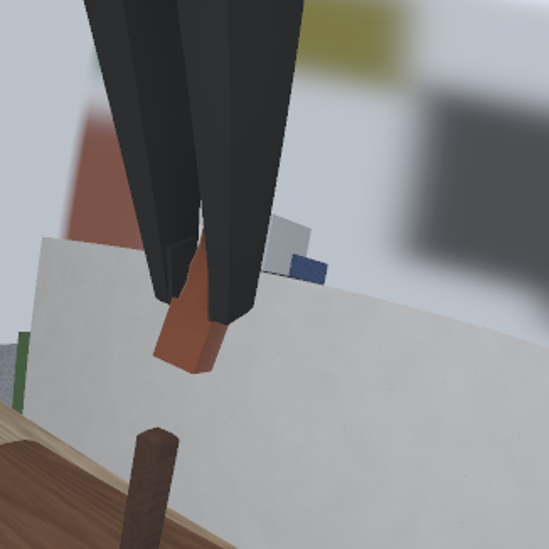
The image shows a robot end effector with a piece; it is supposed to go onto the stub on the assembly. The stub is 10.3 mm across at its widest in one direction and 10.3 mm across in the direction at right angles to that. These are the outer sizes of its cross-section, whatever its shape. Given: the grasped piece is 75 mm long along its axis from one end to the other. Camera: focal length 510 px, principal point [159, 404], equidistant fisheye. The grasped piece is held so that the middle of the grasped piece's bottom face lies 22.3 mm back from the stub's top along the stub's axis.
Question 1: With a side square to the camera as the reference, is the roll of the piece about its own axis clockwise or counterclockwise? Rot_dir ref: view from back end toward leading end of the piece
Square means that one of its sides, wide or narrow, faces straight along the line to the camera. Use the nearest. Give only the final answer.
Clockwise

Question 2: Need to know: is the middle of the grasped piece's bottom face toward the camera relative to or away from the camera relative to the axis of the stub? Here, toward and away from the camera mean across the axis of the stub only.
Away

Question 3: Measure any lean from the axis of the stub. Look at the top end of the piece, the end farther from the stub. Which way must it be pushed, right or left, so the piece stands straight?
Left

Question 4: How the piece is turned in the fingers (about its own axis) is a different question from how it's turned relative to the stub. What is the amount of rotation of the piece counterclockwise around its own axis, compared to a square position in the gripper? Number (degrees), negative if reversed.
11

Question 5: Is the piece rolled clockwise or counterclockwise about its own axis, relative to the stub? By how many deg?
9° counterclockwise

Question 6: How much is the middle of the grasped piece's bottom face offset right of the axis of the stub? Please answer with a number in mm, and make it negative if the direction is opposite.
4
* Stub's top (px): [159, 431]
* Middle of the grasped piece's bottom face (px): [182, 363]
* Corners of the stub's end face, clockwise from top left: [146, 430], [157, 426], [172, 433], [161, 436]
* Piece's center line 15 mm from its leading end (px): [197, 321]
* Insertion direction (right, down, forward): [-0.16, 0.94, 0.29]
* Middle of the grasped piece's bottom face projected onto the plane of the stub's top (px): [171, 425]
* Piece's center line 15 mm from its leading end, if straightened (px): [190, 319]
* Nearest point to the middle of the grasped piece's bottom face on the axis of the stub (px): [170, 366]
